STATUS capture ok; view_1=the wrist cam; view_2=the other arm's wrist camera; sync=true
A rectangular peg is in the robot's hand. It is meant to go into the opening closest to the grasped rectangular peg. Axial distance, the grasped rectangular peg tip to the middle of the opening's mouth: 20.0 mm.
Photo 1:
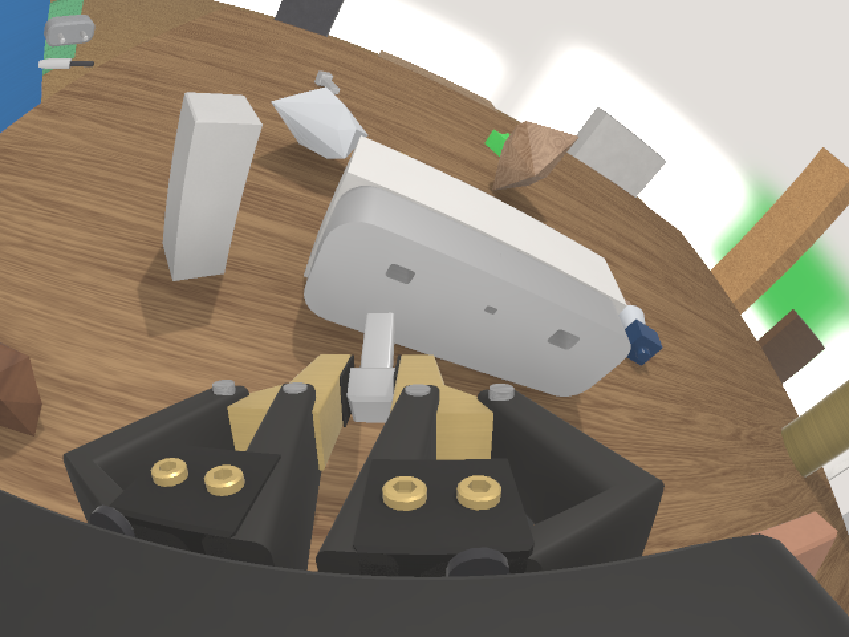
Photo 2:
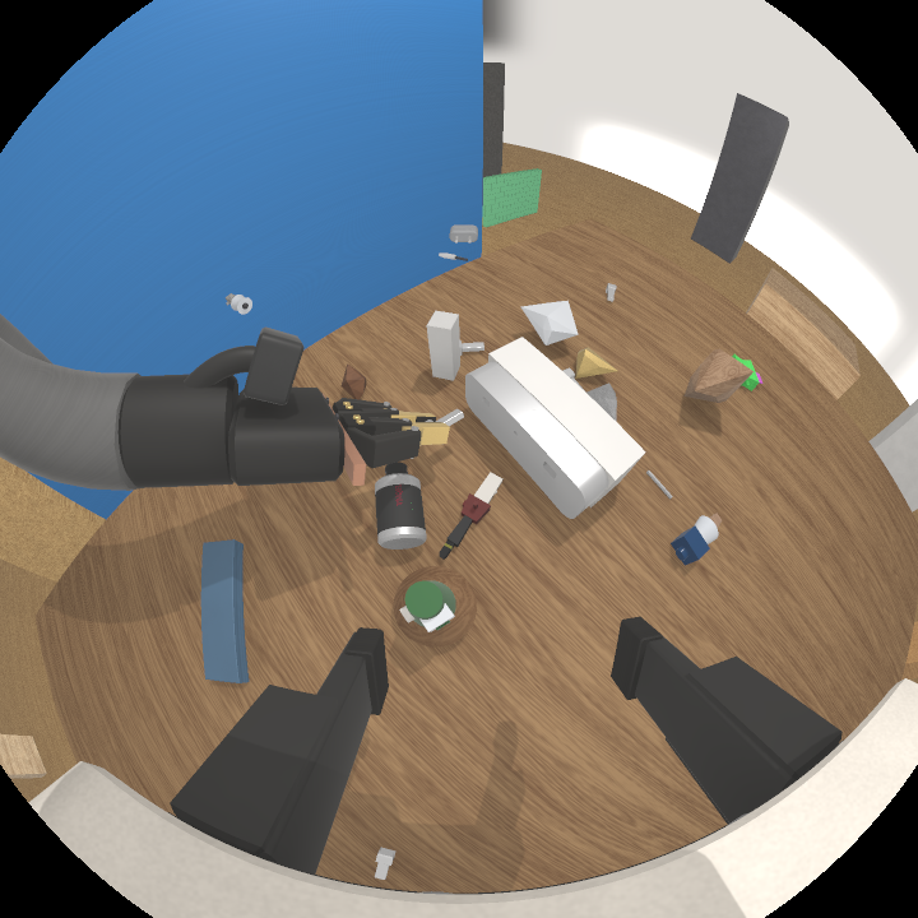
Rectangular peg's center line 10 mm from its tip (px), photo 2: [449, 419]
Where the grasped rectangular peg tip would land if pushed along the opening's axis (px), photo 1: [386, 274]
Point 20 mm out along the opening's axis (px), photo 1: [397, 318]

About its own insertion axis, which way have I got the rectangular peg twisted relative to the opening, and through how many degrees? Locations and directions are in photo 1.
Counterclockwise, through 27.7 degrees.

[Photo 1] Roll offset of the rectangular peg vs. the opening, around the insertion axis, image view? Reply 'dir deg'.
ccw 27.7
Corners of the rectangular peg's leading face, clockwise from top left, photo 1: [366, 312], [394, 311], [395, 324], [368, 324]
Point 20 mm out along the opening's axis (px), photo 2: [464, 414]

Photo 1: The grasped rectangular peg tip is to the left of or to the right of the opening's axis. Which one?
Left

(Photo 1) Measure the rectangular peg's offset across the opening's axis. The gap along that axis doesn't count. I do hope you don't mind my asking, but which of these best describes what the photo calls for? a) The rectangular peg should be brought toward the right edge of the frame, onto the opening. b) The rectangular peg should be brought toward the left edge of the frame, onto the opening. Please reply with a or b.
a
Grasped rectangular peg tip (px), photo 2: [460, 412]
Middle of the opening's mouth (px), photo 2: [486, 401]
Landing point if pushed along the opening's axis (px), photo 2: [482, 400]
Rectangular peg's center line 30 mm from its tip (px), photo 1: [373, 407]
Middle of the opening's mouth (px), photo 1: [400, 274]
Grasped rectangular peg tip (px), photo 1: [381, 318]
